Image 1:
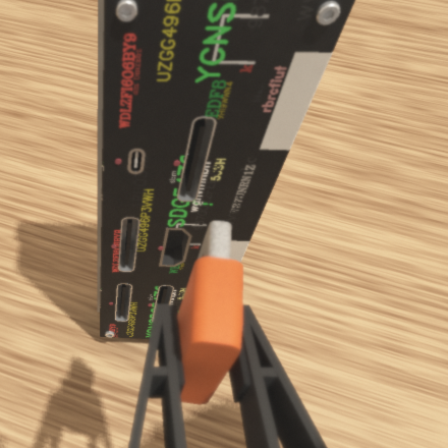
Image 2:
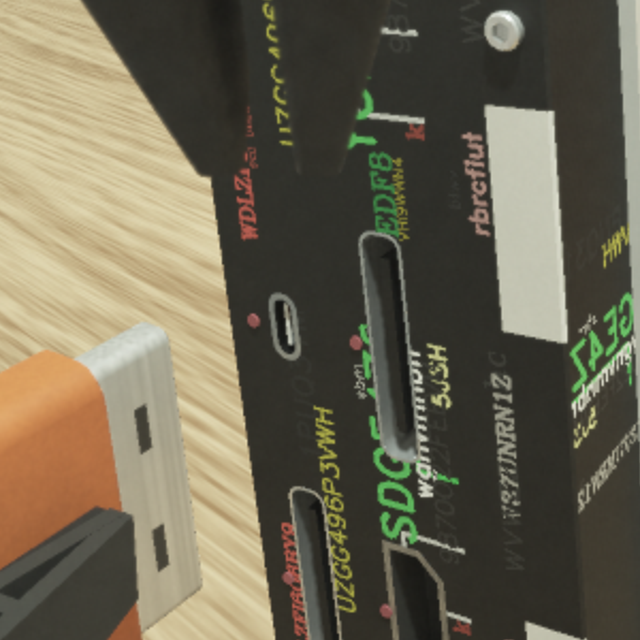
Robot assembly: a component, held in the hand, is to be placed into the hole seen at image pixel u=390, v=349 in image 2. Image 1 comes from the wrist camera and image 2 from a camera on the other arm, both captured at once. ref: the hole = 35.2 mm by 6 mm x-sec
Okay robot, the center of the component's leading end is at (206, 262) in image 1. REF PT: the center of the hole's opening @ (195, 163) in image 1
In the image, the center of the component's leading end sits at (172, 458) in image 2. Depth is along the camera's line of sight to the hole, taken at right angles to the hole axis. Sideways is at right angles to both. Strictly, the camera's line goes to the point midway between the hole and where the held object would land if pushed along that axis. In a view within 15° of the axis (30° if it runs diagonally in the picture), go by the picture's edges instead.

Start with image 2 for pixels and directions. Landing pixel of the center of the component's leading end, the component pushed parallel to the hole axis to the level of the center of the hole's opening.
(382, 296)

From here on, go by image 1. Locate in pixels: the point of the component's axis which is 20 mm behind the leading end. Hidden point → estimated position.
(202, 329)

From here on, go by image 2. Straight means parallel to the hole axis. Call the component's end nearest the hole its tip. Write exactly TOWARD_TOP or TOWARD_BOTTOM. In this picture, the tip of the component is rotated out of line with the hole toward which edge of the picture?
TOWARD_BOTTOM

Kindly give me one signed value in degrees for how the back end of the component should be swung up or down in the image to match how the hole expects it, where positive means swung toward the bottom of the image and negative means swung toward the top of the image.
+4°

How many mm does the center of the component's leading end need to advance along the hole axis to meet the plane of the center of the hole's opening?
44.4 mm

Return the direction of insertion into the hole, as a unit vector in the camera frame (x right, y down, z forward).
[0.53, -0.29, 0.80]

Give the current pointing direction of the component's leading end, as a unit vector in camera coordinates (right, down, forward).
[0.61, -0.27, 0.74]

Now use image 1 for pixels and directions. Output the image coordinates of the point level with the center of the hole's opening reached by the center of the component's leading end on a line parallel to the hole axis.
(198, 143)

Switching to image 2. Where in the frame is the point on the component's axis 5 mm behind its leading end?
(139, 480)

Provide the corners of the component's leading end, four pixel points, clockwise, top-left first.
(137, 317), (169, 328), (205, 593), (175, 578)

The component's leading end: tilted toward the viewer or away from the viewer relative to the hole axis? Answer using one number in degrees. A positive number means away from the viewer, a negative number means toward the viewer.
-4

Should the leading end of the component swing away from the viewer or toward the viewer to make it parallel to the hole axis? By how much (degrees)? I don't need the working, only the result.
4° away

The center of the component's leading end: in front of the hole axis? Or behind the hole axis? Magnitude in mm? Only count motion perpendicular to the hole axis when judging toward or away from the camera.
5.1 mm in front

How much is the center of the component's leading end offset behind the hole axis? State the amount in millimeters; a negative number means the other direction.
-5.1

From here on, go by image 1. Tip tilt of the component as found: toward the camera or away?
As found, the tip is tilted 2° away from the camera.

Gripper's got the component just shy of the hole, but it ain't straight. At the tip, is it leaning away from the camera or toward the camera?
Away
